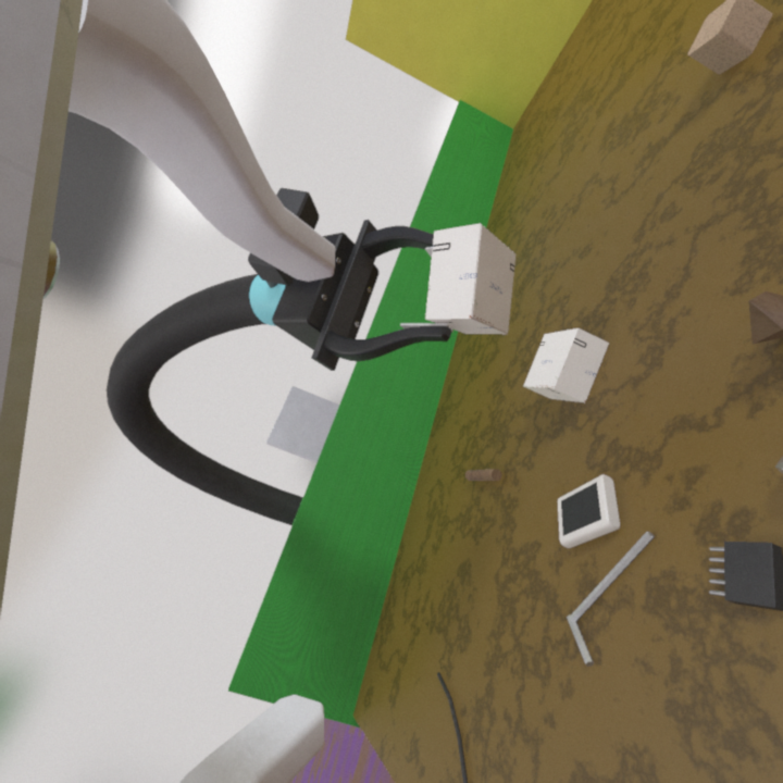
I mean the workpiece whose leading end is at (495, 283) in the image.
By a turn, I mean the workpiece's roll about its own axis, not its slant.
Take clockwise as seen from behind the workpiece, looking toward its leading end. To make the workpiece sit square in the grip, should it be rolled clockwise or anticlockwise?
Anticlockwise
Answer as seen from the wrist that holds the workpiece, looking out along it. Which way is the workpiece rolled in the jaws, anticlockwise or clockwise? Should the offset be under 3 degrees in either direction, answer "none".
Clockwise
